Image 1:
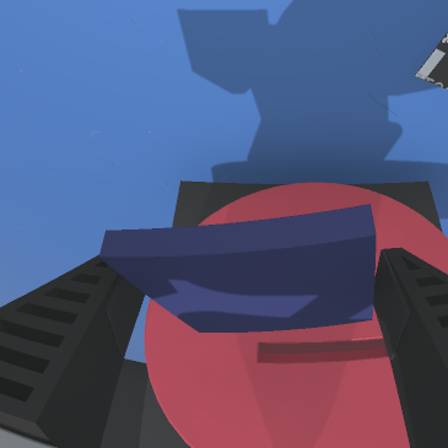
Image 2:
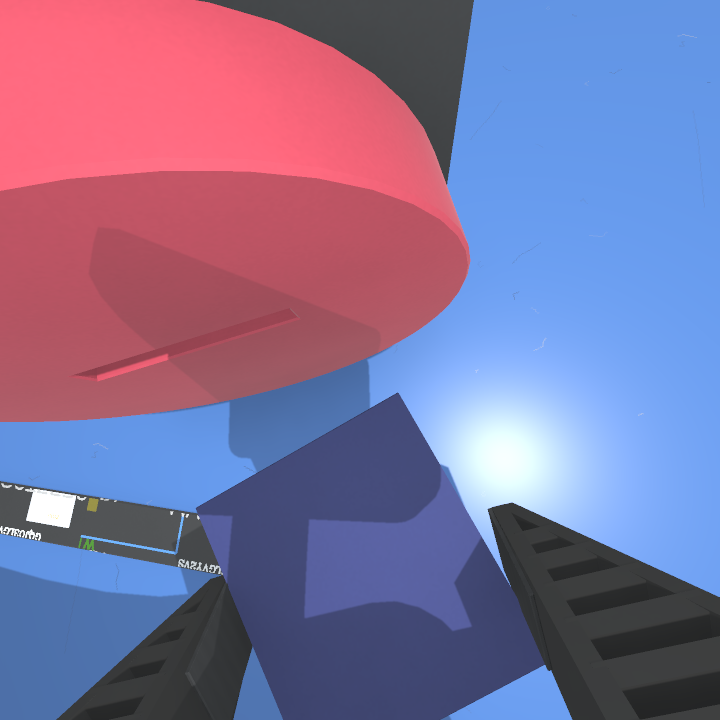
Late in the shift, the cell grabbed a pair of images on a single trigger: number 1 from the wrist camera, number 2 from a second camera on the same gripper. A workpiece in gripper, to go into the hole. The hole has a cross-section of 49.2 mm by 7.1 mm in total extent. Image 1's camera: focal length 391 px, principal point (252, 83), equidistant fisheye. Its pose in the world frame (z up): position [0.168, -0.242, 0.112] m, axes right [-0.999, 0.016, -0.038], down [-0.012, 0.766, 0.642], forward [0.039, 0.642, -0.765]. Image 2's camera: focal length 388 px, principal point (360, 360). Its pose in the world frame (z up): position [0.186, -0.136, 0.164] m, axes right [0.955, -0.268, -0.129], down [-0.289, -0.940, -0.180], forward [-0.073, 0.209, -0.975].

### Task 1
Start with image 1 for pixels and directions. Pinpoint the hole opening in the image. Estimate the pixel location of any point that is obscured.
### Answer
(332, 351)

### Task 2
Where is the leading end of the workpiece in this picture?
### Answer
(283, 320)

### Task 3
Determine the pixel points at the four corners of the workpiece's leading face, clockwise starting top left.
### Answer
(201, 314), (370, 300), (372, 320), (199, 333)

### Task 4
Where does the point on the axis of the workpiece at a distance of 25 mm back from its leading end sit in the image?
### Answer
(262, 292)

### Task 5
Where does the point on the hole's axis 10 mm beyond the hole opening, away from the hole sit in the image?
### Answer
(337, 345)

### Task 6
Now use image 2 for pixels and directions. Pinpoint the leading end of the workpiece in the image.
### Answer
(299, 449)

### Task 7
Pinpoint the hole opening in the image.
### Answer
(187, 347)

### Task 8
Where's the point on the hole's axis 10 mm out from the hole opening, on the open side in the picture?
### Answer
(195, 391)

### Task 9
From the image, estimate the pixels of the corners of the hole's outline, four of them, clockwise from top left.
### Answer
(71, 376), (288, 309), (298, 319), (97, 380)

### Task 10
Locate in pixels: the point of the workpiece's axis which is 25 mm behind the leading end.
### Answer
(356, 565)

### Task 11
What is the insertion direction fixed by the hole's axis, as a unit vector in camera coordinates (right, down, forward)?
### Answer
[-0.26, -0.94, 0.21]

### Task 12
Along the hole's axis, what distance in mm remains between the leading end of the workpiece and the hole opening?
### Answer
27.6 mm

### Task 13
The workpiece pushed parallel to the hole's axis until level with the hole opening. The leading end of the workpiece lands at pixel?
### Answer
(271, 328)

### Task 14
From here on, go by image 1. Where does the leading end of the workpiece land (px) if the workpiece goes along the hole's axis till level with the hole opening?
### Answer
(278, 341)

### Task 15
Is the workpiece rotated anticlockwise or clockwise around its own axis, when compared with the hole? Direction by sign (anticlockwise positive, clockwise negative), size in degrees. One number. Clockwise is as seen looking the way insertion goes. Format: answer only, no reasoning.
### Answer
1

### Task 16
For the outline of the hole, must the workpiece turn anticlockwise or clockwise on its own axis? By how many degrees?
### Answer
clockwise, 1°

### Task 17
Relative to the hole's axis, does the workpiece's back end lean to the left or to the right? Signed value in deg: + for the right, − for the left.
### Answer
-14

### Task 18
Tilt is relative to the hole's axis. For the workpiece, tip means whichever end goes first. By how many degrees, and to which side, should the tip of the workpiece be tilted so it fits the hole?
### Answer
14° to the left

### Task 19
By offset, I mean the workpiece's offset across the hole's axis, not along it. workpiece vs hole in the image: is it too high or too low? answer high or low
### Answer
high

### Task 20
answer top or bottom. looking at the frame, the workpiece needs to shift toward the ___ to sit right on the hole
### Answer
bottom

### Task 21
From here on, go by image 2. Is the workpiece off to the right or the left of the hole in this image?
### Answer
The right

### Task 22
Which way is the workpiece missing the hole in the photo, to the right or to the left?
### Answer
It's missing it to the right.

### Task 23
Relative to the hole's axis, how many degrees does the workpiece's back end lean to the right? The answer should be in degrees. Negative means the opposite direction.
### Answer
13
